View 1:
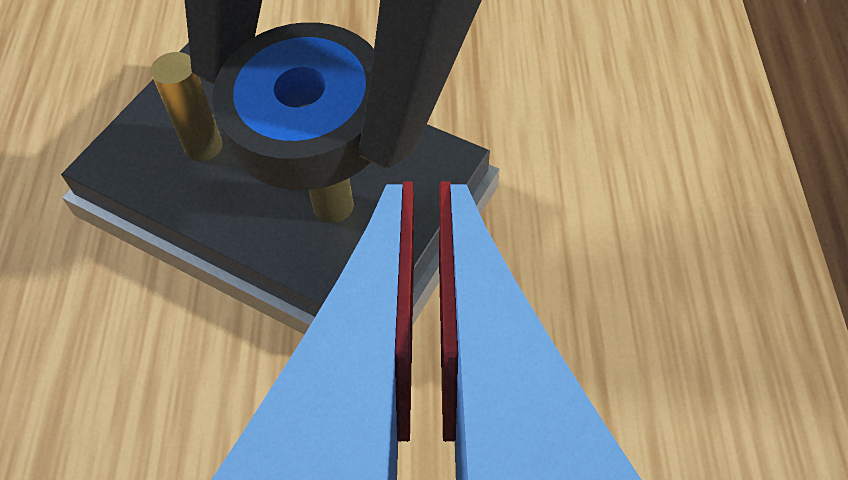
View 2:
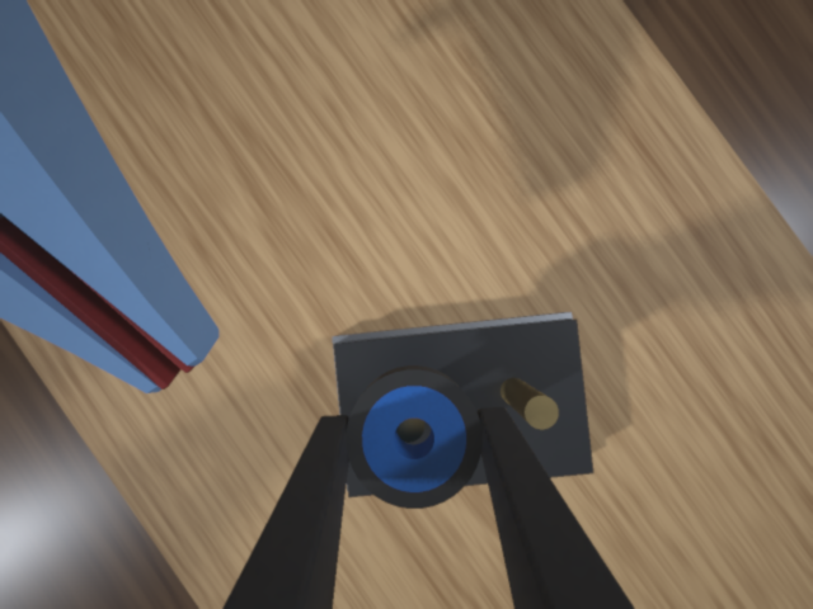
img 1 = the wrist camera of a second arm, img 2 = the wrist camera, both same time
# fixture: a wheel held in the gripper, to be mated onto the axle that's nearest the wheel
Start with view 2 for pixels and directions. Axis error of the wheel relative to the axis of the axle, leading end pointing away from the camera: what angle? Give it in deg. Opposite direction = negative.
3
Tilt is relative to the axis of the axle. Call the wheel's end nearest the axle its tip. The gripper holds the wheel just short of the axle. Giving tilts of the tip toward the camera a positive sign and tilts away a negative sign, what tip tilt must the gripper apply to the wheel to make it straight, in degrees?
+3°
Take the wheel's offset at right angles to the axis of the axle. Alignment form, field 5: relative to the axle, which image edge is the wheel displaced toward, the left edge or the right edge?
Right edge
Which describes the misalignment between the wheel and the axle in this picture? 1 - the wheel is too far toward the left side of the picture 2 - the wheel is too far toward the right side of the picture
2
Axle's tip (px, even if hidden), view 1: [318, 131]
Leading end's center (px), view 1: [309, 123]
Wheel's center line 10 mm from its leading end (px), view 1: [300, 92]
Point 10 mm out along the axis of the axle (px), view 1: [312, 99]
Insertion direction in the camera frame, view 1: [0.01, 0.53, 0.85]
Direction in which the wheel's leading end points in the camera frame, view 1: [0.05, 0.49, 0.87]
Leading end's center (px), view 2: [413, 426]
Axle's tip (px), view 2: [408, 425]
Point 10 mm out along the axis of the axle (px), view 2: [408, 438]
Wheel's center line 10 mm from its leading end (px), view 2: [414, 436]
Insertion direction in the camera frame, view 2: [0.01, 0.02, 1.00]
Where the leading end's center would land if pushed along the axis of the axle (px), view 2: [413, 423]
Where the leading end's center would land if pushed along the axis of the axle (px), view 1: [311, 130]
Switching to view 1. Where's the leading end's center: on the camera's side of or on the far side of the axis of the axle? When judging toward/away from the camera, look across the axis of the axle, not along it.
Far side
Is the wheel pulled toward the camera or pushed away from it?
pushed
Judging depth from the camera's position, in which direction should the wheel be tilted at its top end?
Away from the camera's position
